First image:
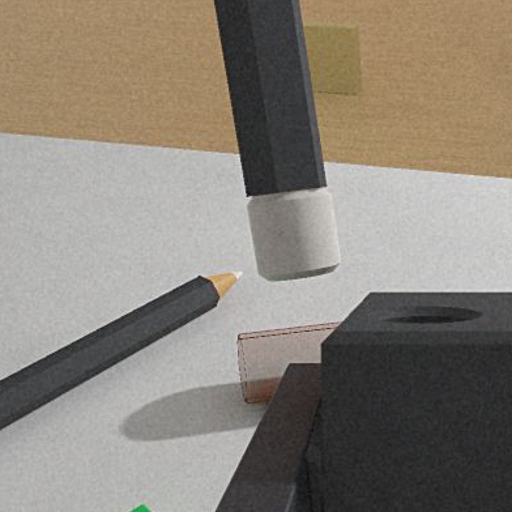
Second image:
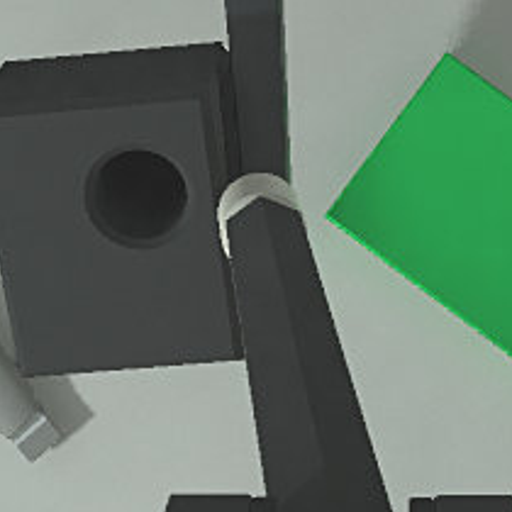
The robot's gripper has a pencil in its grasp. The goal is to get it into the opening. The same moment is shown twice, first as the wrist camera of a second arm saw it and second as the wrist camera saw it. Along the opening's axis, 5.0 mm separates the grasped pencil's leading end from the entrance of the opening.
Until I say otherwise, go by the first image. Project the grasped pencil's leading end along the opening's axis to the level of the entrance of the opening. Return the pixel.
[302, 312]

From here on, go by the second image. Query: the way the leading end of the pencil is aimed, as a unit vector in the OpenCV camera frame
[-0.11, -0.39, 0.91]

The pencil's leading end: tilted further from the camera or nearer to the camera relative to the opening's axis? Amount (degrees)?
4° further

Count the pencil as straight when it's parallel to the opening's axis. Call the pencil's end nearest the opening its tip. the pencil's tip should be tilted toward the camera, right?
yes

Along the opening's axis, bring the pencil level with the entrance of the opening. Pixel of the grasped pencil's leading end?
[261, 198]

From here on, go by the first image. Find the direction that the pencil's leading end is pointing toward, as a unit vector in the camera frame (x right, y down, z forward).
[0.12, 0.98, 0.16]

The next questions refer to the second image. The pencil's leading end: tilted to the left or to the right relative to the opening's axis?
Left

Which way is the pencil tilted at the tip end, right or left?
Left

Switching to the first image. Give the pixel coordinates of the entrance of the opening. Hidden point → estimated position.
[425, 314]

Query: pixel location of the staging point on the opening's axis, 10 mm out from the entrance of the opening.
[424, 238]

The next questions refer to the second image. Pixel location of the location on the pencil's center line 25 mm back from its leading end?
[273, 273]

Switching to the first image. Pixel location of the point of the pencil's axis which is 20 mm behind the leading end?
[276, 122]

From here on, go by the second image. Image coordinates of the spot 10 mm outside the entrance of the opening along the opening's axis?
[129, 223]

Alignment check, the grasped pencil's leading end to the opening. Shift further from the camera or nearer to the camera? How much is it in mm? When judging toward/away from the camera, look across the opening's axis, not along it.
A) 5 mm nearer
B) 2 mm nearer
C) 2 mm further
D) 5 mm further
D

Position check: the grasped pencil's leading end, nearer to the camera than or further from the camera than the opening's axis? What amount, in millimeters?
5 mm nearer

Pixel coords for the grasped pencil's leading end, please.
[259, 210]

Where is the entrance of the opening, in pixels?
[139, 197]

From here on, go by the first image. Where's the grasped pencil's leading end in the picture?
[301, 275]
